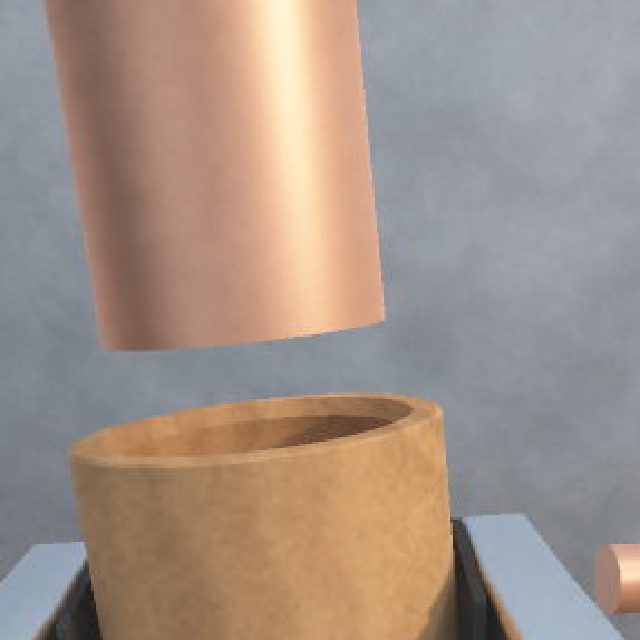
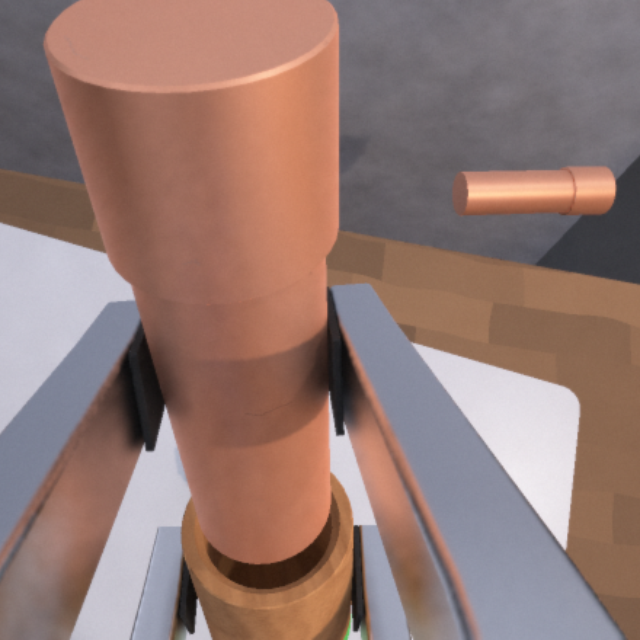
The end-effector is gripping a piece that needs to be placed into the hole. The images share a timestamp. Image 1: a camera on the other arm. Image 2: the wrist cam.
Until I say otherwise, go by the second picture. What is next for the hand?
It's lined up and straight, so slide it straight in.
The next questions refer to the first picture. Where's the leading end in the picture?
[245, 332]
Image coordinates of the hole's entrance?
[257, 423]
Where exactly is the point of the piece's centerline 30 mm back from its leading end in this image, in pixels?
[207, 42]
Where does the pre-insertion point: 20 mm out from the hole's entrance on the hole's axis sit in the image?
[234, 244]
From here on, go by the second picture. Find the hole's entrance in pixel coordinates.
[267, 521]
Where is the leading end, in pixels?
[264, 499]
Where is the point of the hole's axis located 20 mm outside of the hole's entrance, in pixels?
[260, 477]
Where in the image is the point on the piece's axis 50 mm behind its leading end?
[243, 360]
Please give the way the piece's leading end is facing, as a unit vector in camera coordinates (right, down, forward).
[0.02, 0.72, 0.69]
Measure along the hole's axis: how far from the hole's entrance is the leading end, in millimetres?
10.4 mm
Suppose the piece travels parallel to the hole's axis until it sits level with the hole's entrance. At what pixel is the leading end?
[267, 521]
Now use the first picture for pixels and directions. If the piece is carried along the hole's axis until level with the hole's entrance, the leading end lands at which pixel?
[257, 423]
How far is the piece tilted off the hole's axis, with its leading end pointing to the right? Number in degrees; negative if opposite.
0
